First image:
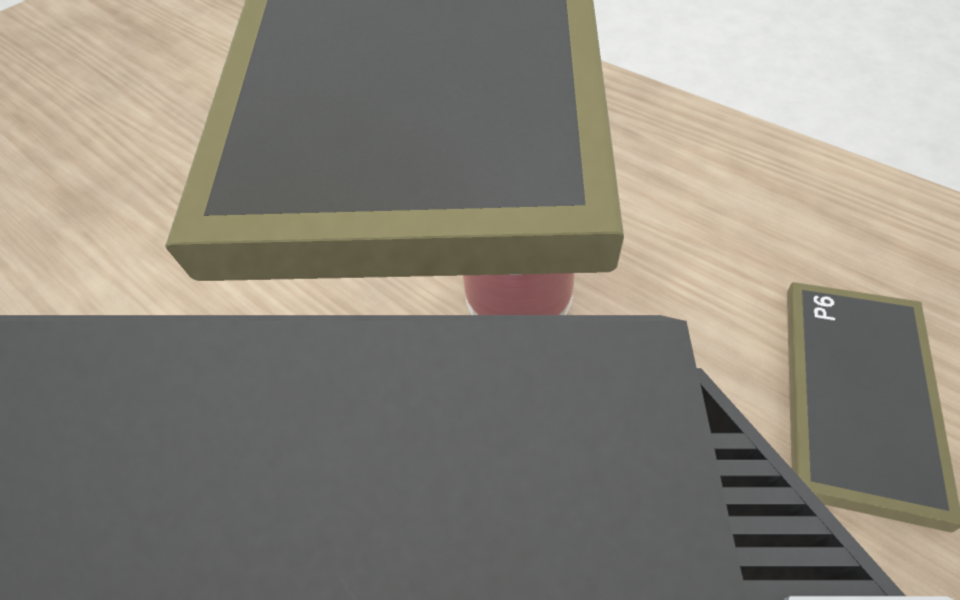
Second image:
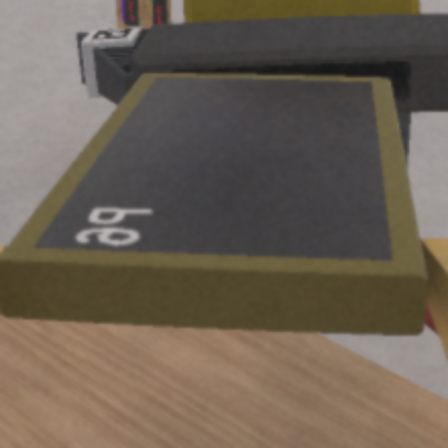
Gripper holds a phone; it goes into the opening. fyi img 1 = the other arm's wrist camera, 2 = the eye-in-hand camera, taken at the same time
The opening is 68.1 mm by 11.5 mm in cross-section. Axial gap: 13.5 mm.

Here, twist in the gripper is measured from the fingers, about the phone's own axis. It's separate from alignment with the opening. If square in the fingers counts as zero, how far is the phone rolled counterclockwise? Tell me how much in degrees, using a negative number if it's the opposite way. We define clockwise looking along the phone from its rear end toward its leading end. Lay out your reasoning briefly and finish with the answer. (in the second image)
Across its leading end, its midline runs from (141, 91) to (390, 96)
Square in the fingers, that would run from (141, 91) to (390, 96)
So it's rolled about 0°
Answer: 0
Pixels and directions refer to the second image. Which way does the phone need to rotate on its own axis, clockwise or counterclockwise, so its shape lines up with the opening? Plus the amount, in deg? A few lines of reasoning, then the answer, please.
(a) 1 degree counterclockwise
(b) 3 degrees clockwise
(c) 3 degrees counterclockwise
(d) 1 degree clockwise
Across its leading end, its midline runs from (141, 91) to (390, 96)
Matched to the opening, that would run from (141, 98) to (390, 90)
So it's rolled about 3° clockwise
Answer: c
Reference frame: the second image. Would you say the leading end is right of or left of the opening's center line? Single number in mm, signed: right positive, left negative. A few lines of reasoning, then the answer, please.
Leading end at (264, 93), opening at (290, 84)
Gap along the axis ≈ 13.5 mm
Pushed straight in, it lands at (267, 79)
Its miss has a component of 23.7 px left
Scale that way ≈ 3.57 px/mm
Offset = 23.7 / 3.57 = 6.6 mm
Answer: -6.6
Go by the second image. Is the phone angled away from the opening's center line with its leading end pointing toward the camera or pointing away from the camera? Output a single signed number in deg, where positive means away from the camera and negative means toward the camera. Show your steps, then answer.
If it were straight, the phone would be seen about 18° from end-on
It's seen about 15° from end-on
Its rear end leans 18 - 15 = 3° toward the camera, so its leading end points away from the camera
Answer: 3
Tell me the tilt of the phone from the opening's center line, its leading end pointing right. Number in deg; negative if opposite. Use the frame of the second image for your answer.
1
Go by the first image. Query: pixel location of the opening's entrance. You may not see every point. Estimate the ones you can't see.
(343, 343)
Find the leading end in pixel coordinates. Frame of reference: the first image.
(394, 259)
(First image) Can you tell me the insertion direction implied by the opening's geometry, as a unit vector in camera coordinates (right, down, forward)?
[0.00, 0.83, -0.56]
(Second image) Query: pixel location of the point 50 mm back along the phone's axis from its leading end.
(248, 149)
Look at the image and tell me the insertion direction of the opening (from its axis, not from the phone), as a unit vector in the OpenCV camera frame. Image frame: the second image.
[0.09, -0.40, 0.91]
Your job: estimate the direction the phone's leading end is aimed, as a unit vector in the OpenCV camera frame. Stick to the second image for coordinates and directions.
[0.11, -0.35, 0.93]
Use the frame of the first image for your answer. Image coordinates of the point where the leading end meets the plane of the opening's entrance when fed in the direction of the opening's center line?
(387, 336)
